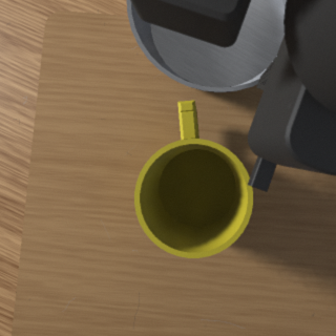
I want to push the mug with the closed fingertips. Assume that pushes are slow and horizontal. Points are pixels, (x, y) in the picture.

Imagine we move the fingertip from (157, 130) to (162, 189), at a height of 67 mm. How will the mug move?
It slides, and turns counterclockwise by about 35° (seen from above).
